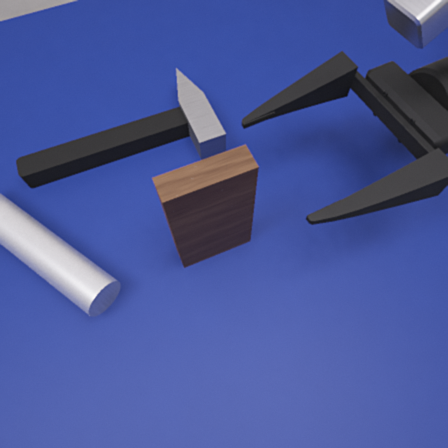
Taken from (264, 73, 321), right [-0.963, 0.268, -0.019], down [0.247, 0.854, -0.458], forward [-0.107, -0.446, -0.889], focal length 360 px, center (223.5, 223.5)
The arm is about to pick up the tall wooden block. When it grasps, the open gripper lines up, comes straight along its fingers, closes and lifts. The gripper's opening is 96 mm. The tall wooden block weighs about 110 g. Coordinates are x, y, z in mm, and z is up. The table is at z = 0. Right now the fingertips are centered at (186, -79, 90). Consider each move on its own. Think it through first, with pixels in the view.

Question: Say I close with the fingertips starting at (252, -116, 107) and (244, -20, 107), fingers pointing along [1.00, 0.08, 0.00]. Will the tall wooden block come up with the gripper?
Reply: Open fingertips: (178, 136) and (220, 244)
Their height above the table: 107 mm
Way in: clear.
The fingers overlap it by 42 mm from their tips.
Width at the pads: 22 mm
Once gripped, the pads press on it head-on.
Weight: about 110 g
Center of mass: (210, 215)
The pads can hold that.
Answer: Yes

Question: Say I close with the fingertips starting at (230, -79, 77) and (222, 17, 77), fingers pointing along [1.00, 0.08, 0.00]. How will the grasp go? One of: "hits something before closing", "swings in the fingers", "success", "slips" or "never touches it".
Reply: Open fingertips: (219, 190) and (266, 302)
Their height above the table: 77 mm
Way in: a finger hits the tall wooden block at (245, 184).
Answer: hits something before closing

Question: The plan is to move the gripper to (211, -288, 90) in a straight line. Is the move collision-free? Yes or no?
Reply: Path of the gripper's tip: (272, 168) to (183, 14)
Height above the table: 90 mm to 90 mm
Nothing is in the way.
Answer: Yes
